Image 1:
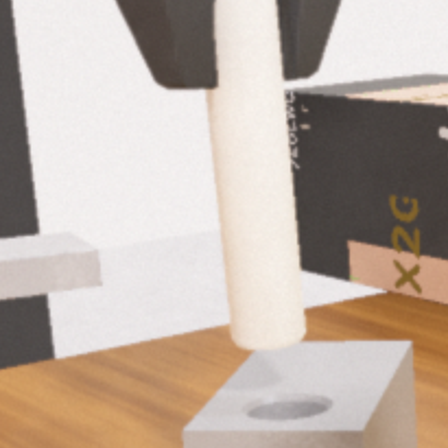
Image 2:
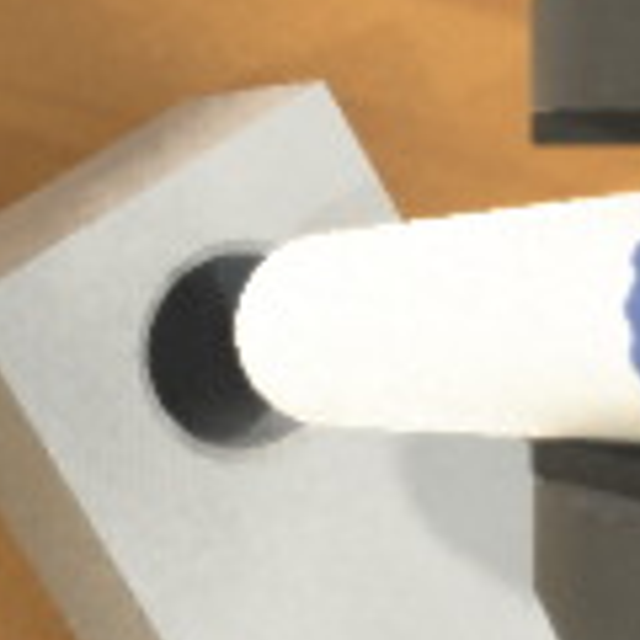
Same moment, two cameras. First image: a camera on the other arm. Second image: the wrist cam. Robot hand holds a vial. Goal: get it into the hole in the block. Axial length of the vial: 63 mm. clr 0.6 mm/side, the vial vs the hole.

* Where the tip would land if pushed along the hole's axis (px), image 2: [263, 323]
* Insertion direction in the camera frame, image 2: [-0.42, 0.03, 0.91]
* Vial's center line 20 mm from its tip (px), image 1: [256, 211]
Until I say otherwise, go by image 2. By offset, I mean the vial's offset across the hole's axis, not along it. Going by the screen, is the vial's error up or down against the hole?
The error is up on the screen.
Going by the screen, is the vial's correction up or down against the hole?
The correction is down on the screen.
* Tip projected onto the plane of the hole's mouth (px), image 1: [274, 408]
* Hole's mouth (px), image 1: [287, 406]
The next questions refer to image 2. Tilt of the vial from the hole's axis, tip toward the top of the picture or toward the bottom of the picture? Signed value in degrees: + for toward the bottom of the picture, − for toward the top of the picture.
3
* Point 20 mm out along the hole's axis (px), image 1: [277, 280]
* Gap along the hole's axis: 11.0 mm
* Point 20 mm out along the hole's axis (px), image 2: [359, 365]
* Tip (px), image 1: [269, 340]
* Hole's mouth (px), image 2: [246, 351]
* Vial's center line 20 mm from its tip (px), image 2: [445, 324]
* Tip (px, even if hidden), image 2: [322, 329]
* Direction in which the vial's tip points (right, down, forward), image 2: [-0.40, 0.07, 0.91]
